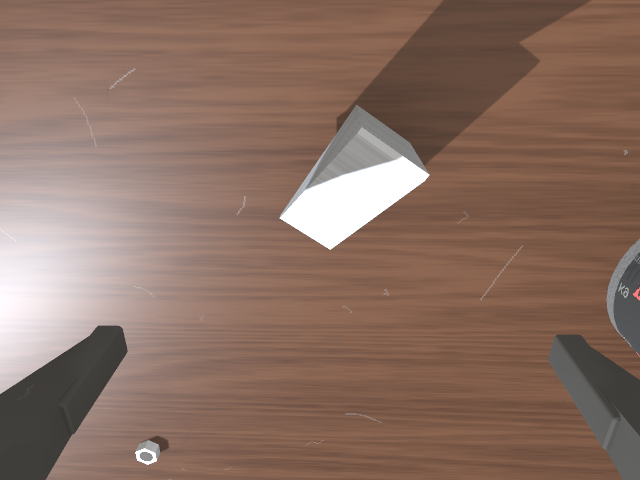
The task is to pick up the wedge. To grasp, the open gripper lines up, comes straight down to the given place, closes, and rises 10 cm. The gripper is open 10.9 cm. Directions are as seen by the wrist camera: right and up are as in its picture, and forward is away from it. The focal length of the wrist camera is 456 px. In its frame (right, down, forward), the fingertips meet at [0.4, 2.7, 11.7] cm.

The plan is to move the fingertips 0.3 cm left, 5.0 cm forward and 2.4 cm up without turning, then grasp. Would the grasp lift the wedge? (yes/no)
no

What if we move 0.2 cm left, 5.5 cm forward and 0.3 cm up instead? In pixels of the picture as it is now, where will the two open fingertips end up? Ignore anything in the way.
[181, 298] and [470, 303]

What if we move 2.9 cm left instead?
[16, 338] and [437, 347]

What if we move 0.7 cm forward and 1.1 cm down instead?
[136, 373] and [538, 382]
